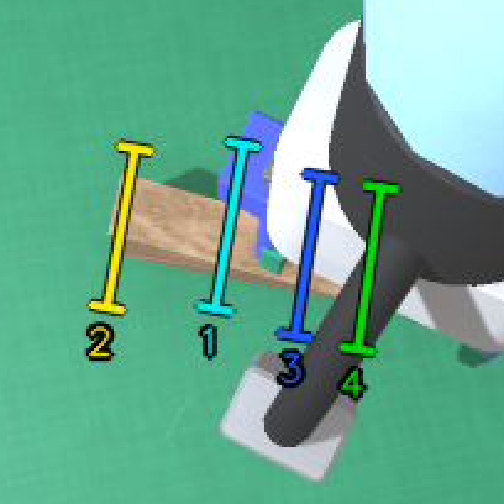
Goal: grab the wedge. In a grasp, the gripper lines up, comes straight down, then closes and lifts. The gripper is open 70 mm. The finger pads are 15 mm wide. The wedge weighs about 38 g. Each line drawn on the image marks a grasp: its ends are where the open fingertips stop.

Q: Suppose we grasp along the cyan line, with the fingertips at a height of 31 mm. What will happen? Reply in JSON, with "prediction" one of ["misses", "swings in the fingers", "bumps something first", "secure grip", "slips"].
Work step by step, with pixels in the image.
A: Open fingertips: (215, 308) and (243, 144)
Way in: clear.
Between the pads: nothing. They close 3 mm short of it.
Answer: {"prediction": "misses"}
